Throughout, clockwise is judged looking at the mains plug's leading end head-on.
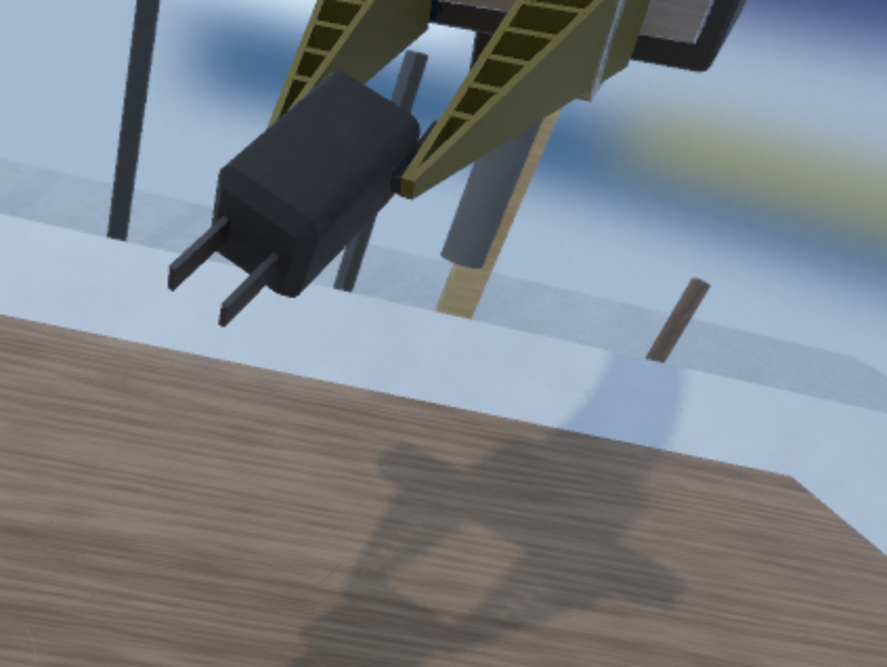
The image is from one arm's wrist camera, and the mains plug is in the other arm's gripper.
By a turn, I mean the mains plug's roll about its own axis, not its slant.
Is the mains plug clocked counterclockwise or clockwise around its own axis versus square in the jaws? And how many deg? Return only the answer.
clockwise, 16.1 deg
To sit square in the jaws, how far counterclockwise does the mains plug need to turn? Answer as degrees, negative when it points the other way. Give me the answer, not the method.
16.1
